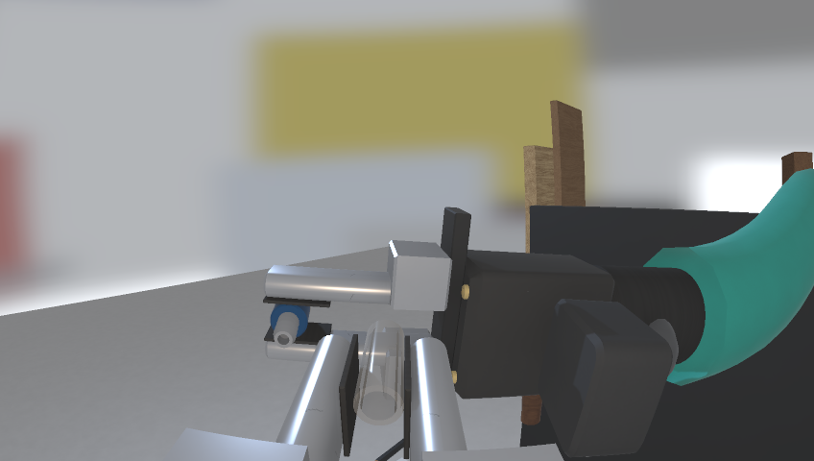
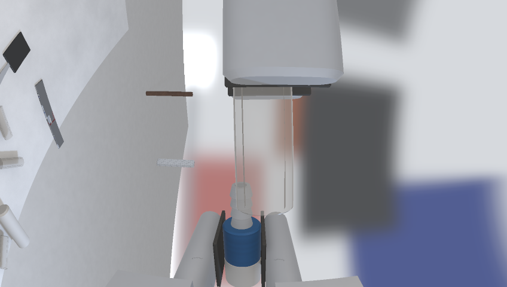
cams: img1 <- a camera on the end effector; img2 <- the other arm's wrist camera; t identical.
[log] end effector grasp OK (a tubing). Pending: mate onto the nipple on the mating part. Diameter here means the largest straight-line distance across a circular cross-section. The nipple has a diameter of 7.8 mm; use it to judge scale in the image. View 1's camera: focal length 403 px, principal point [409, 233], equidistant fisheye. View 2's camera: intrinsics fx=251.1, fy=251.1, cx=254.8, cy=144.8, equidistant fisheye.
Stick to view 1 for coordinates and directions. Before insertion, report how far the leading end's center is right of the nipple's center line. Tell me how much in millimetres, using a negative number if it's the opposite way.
32.3

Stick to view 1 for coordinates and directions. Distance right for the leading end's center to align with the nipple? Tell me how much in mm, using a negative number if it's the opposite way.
-32.3

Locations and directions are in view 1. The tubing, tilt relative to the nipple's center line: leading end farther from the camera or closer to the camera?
Closer

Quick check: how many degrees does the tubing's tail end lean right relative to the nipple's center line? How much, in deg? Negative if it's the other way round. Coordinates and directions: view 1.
-9

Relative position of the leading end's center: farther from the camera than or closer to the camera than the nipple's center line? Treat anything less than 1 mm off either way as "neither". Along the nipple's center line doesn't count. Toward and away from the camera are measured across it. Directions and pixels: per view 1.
Closer

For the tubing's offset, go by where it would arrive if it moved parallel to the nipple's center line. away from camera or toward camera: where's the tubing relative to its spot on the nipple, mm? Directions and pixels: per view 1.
toward camera, 6.8 mm
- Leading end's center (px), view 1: [385, 336]
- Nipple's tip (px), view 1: [283, 339]
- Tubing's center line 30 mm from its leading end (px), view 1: [380, 389]
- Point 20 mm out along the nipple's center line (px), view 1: [274, 369]
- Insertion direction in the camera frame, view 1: [-0.17, -0.18, 0.97]
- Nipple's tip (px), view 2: [241, 185]
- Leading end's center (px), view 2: [264, 206]
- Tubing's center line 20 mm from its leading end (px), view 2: [263, 106]
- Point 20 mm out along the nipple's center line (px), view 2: [240, 125]
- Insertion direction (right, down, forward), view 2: [0.00, 0.97, 0.23]
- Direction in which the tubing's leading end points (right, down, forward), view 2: [0.02, 1.00, 0.08]
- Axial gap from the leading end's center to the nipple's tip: 8.5 mm
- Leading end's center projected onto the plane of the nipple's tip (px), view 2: [264, 241]
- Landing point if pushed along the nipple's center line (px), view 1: [382, 325]

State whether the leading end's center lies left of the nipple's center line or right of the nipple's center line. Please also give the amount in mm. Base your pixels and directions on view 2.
Right, 6.0 mm
